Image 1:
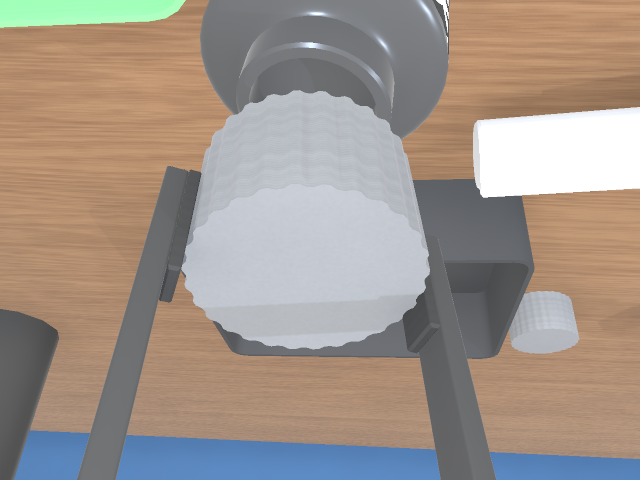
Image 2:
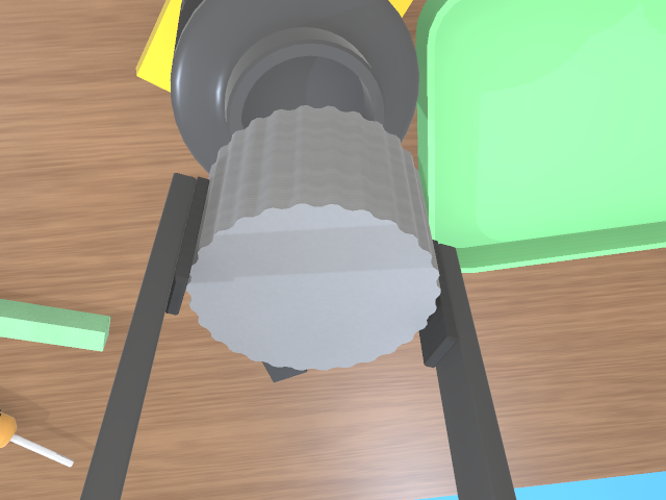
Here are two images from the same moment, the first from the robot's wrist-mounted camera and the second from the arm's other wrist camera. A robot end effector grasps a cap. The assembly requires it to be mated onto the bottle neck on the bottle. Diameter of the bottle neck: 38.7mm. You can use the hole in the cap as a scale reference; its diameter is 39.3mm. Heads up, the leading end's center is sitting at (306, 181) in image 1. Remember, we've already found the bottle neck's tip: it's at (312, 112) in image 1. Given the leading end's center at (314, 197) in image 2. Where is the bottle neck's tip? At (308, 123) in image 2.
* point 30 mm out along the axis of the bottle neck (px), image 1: (291, 206)
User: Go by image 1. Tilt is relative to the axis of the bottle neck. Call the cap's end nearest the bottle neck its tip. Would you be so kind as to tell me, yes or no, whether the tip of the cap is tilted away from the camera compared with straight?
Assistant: Yes
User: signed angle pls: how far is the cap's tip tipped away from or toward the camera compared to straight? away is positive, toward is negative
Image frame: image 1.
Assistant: +11°
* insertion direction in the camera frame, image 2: [-0.18, -0.56, 0.81]
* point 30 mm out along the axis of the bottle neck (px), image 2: (330, 182)
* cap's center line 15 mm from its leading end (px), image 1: (306, 231)
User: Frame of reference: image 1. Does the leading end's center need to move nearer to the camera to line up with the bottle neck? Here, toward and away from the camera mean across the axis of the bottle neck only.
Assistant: no
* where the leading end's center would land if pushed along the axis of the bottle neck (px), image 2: (298, 142)
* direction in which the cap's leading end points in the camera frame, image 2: [-0.02, -0.70, 0.72]
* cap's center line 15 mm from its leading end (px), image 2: (314, 249)
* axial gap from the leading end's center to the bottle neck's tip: 26.9 mm
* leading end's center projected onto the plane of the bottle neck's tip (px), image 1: (323, 97)
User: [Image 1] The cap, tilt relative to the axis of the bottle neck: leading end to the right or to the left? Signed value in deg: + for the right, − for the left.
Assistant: -7
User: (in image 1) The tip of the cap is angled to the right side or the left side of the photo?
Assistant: It is angled to the left side.
